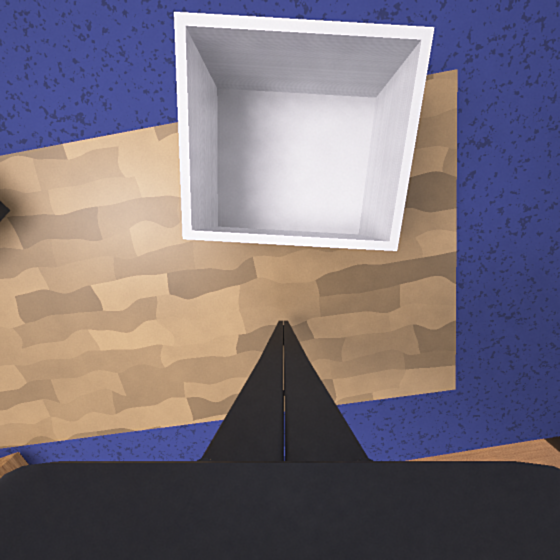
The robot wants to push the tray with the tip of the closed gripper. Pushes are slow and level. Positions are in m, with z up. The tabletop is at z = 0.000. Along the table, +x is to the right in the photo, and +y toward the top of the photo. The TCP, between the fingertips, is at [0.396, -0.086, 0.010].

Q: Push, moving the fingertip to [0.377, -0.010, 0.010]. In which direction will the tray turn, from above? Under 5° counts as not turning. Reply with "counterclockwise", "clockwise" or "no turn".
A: clockwise
